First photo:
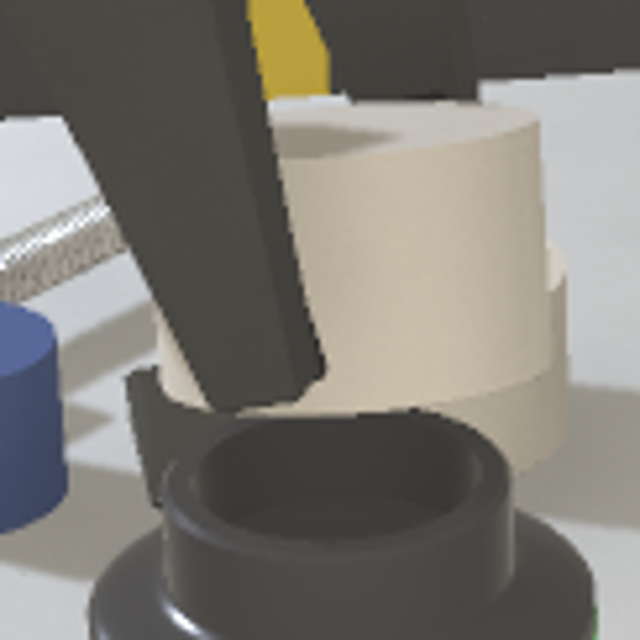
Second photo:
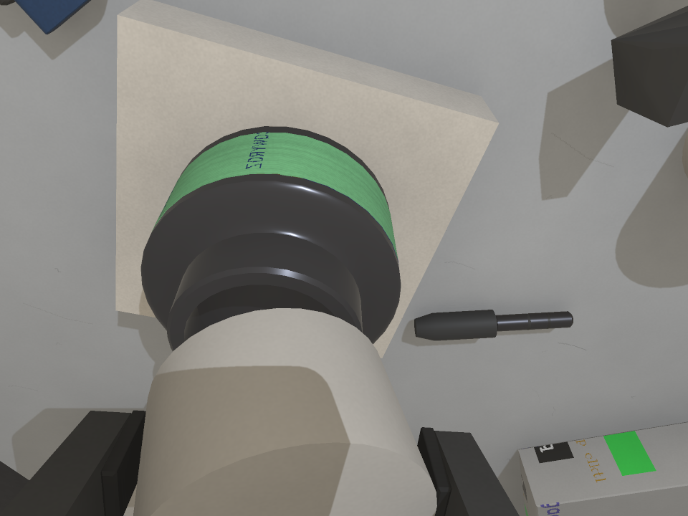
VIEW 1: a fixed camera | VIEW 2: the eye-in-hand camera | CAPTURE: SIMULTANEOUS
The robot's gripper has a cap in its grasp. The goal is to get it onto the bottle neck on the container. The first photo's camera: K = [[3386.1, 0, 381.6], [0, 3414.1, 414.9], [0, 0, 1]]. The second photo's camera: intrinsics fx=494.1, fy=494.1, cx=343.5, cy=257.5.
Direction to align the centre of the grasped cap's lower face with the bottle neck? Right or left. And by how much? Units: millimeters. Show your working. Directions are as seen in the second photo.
Leading end at [272, 399], bottle neck at [265, 345]
Gap along the axis ≈ 12.7 mm
Pushed straight on, it lands at [277, 352]
Its miss has a component of 12.6 px right
Scale that way ≈ 4.48 px/mm
Offset = 12.6 / 4.48 = 2.8 mm
So: 2.8 mm left

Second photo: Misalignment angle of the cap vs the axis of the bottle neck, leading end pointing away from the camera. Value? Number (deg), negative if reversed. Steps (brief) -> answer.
If it were straight, the cap would be seen about 54° from end-on
It's seen about 48° from end-on
Its back end leans 54 - 48 = 6° toward the camera, so its leading end points away from the camera
So: 6

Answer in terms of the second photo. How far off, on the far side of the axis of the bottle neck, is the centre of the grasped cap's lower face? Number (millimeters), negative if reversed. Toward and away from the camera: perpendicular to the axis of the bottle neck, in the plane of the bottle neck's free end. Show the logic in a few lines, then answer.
The second photo: leading end at [272, 399], bottle neck at [265, 345]
The first photo: leading end at [357, 373], bottle neck at [336, 473]
Let g be the gap along the axis, d the offset away from the second photo's camera, and s the offset to the right in the second photo
s ≈ 2.8 mm
In the second photo it looks 10.9 mm out along the axis: 0.75 g + 0.67 d - 0.01 s = 10.9
In the first photo it looks 12.1 mm out along the axis: 0.9 g - 0.19 d + 0.4 s = 12.1
Solving: g = 12.7 mm, d = 2.1 mm
So: 2.1
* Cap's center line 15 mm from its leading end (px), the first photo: [348, 251]
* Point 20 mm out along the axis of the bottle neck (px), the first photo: [329, 324]
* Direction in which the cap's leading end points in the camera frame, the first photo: [0.07, 0.98, 0.21]
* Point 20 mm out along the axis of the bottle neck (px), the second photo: [254, 423]
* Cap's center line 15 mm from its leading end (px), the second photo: [281, 462]
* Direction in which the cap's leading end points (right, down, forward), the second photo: [-0.23, -0.53, 0.82]
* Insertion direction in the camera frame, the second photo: [-0.02, -0.61, 0.79]
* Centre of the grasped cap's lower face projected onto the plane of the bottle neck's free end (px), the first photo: [361, 466]

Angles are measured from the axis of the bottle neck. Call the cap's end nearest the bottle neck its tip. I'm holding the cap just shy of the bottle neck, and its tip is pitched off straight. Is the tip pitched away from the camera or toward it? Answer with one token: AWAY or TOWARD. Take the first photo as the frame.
TOWARD

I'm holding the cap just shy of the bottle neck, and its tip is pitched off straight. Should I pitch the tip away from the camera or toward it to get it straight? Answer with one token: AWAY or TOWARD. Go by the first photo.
AWAY
